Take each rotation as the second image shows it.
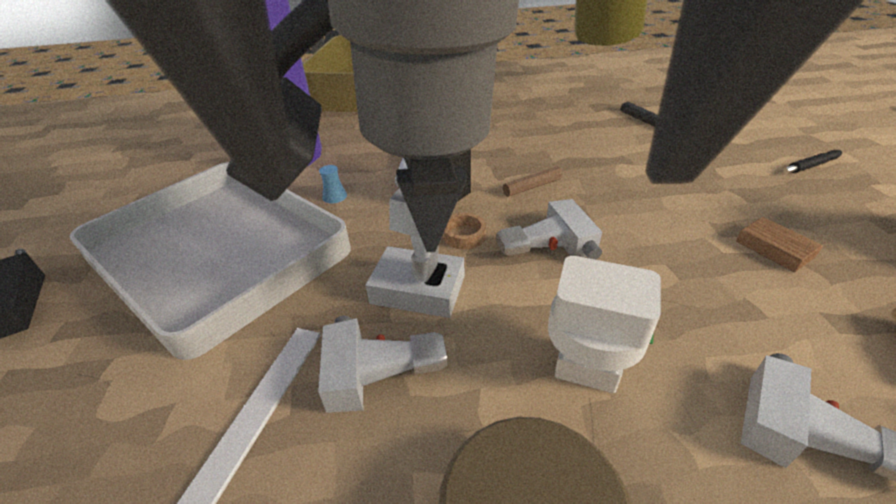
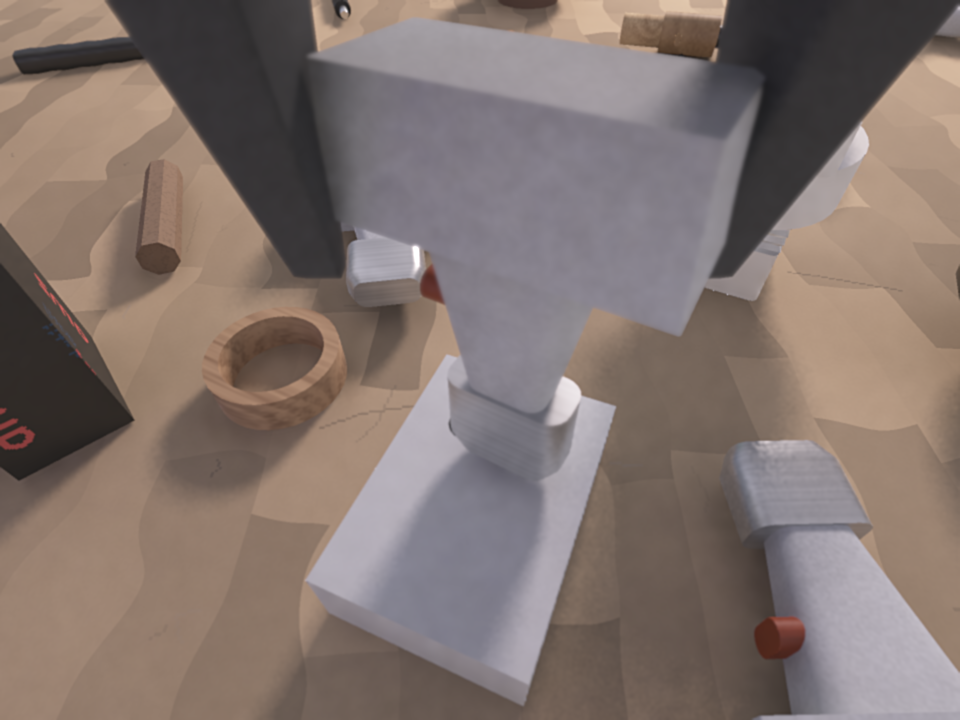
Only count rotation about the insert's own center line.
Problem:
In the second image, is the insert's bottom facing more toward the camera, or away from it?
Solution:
away
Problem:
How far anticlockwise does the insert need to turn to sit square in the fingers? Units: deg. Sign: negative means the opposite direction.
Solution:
30
